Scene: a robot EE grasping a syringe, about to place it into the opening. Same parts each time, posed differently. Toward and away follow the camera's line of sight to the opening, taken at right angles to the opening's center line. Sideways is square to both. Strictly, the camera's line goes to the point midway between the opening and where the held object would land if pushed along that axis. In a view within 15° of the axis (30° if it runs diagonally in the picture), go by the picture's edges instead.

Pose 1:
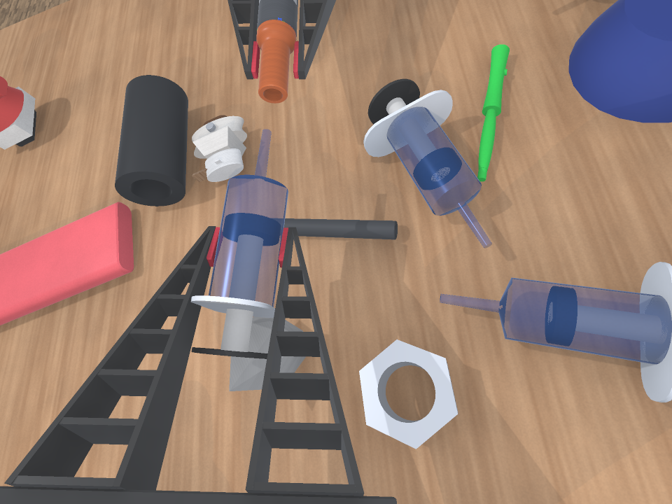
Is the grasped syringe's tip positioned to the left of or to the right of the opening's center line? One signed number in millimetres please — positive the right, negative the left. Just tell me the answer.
-1.4

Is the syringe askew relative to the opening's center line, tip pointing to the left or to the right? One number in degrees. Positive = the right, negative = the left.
4.1

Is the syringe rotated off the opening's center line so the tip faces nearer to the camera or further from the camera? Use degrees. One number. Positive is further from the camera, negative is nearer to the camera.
-1.2
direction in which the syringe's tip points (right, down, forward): [0.09, -0.96, 0.26]
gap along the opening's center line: 17.0 mm

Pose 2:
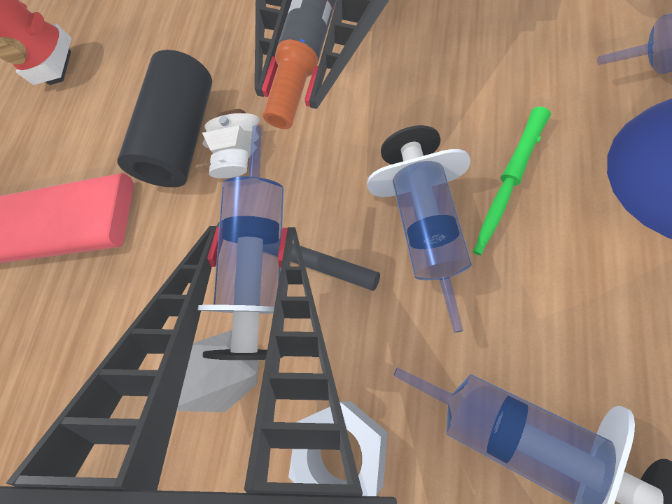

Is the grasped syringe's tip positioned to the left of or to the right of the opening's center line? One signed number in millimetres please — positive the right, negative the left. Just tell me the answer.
-6.5

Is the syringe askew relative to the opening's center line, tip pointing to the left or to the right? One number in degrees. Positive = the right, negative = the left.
-12.9

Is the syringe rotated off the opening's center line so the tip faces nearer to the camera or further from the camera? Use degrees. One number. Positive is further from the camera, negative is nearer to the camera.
4.4
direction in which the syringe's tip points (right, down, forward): [0.02, -0.98, 0.19]
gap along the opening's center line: 3.8 mm

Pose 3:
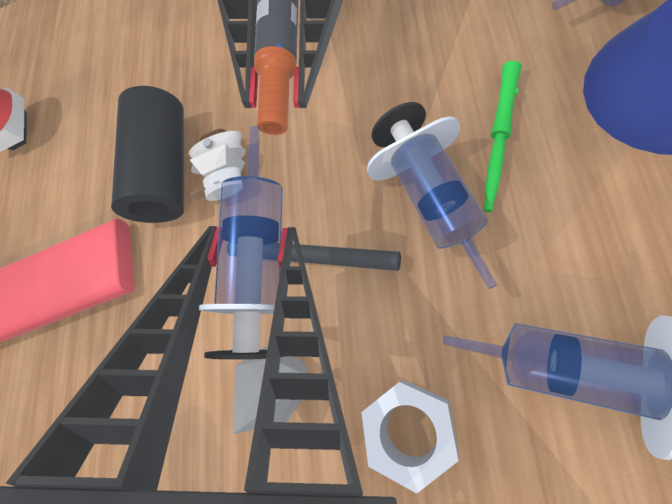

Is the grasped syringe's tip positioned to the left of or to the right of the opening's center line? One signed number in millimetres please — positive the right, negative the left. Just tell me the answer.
-6.6

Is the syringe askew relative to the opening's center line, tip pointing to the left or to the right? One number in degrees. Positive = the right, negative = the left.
-0.7

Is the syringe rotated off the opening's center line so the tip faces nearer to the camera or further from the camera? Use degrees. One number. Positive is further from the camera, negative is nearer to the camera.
0.7
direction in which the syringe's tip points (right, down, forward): [0.00, -0.98, 0.20]
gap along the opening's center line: 0.2 mm

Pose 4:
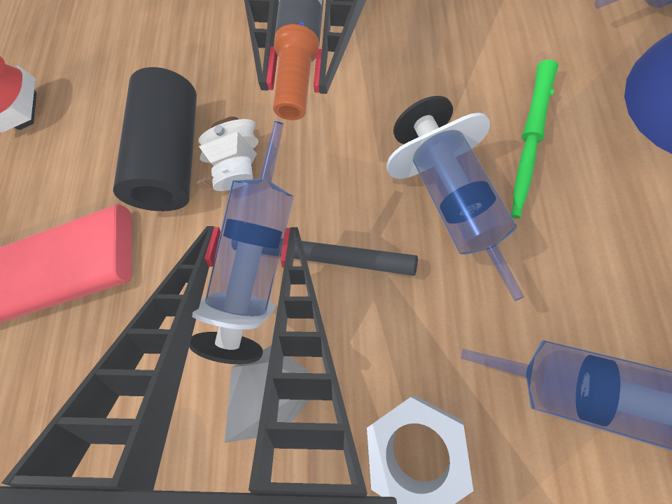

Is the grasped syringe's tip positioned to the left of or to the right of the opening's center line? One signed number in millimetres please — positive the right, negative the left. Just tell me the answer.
-3.2

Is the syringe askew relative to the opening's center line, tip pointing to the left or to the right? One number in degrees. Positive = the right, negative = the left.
6.7

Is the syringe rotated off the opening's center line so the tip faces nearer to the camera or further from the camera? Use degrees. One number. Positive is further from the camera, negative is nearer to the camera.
-17.2
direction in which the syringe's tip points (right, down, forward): [0.24, -0.97, -0.06]
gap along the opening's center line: 3.8 mm

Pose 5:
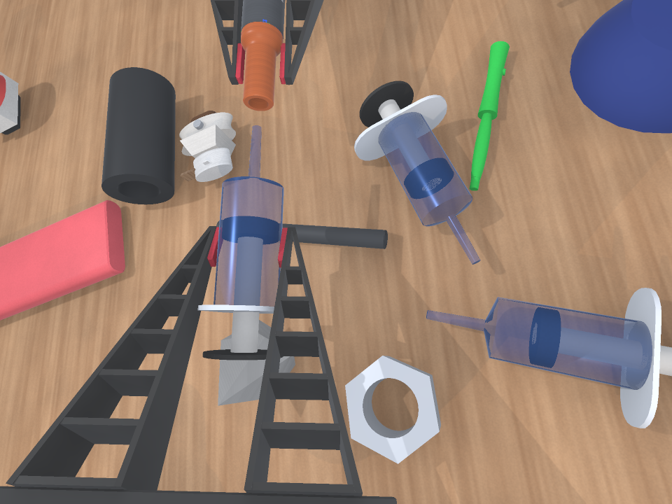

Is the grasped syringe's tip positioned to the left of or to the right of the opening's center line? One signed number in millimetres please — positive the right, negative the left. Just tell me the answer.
0.0

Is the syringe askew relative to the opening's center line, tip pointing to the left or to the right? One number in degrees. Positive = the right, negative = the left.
0.0

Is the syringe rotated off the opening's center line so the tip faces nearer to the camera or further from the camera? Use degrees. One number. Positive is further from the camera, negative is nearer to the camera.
0.0
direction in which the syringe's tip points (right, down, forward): [0.02, -0.98, 0.19]
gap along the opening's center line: 10.0 mm

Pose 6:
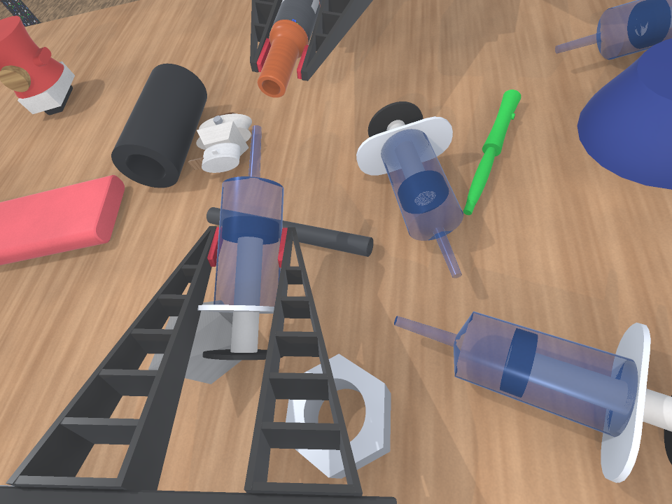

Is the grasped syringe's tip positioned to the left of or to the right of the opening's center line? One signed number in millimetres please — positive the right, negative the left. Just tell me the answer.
0.2

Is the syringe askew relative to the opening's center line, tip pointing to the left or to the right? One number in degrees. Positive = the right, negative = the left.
-15.1

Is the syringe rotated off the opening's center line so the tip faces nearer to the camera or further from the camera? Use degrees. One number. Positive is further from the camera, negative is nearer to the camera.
-6.8
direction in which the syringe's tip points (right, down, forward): [0.02, -0.98, 0.19]
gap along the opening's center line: 21.7 mm

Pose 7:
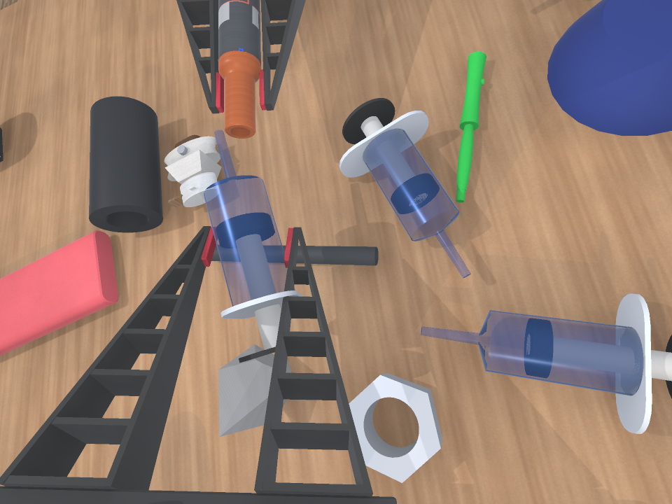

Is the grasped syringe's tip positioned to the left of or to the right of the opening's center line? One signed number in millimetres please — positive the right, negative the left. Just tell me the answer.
-8.0

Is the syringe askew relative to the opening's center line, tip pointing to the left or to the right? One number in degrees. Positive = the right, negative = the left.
-13.8

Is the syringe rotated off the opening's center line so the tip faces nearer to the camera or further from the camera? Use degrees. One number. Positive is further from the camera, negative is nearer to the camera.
4.3
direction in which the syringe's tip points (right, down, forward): [-0.30, -0.94, 0.19]
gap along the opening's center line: 0.6 mm
